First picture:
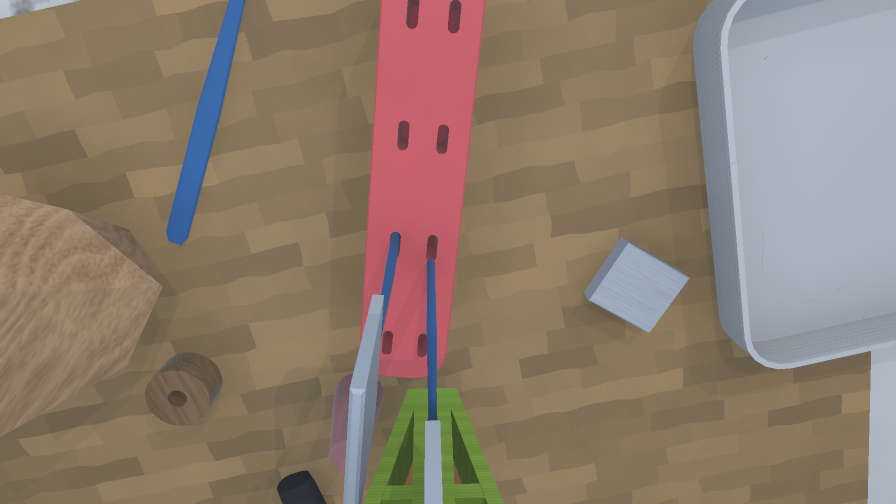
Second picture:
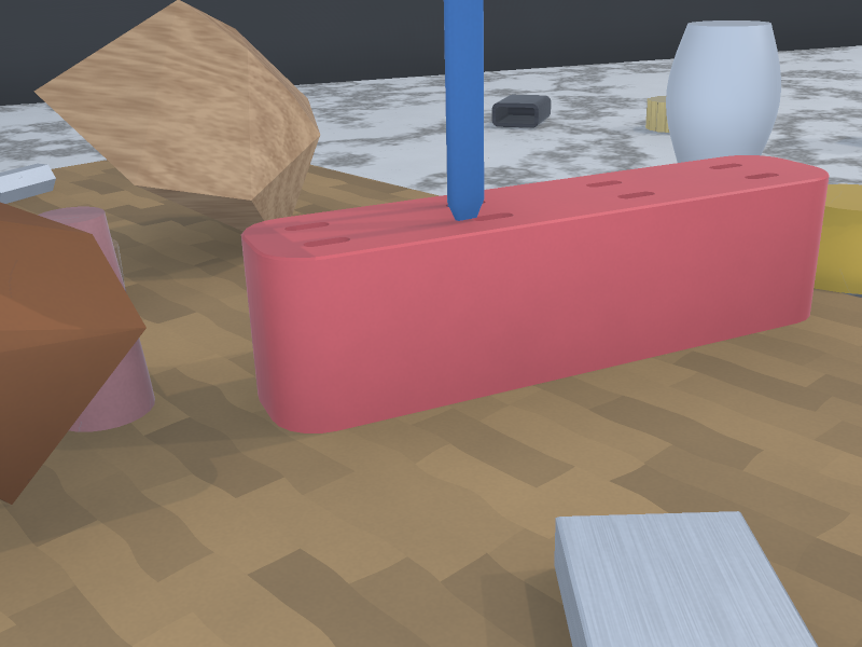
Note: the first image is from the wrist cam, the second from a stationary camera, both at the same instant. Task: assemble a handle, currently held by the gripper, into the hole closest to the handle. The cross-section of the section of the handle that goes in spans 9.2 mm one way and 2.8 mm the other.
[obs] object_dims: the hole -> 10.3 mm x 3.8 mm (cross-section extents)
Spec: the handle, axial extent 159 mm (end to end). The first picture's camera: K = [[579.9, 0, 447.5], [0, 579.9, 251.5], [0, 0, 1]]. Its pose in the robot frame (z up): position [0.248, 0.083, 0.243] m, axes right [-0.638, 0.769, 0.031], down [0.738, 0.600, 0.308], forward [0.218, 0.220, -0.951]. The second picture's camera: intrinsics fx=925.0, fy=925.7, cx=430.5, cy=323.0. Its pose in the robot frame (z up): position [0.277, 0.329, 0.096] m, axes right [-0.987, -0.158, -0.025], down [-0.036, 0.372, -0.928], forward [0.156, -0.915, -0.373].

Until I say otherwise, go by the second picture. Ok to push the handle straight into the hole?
No. Turn the handle 5.8 degrees clockwise, as seen from its back end. Shift the handle 6 mm right and 3 mm to the far side. Then push it straight in.
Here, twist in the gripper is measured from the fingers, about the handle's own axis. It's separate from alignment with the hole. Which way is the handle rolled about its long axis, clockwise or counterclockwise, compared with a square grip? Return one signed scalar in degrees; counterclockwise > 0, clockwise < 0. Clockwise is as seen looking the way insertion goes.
0.0
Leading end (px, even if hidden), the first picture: (431, 266)
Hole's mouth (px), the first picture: (432, 248)
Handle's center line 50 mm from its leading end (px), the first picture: (431, 324)
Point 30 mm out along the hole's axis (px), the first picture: (432, 276)
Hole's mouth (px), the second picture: (492, 216)
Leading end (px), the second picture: (466, 218)
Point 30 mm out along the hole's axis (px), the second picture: (492, 82)
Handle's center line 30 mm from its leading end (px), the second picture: (464, 81)
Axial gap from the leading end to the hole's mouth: 1 mm
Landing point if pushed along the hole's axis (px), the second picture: (466, 221)
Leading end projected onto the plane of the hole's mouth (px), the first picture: (431, 266)
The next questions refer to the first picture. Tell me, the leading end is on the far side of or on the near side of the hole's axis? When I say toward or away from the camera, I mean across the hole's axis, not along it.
Far side
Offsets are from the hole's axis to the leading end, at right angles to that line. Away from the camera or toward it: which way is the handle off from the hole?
away
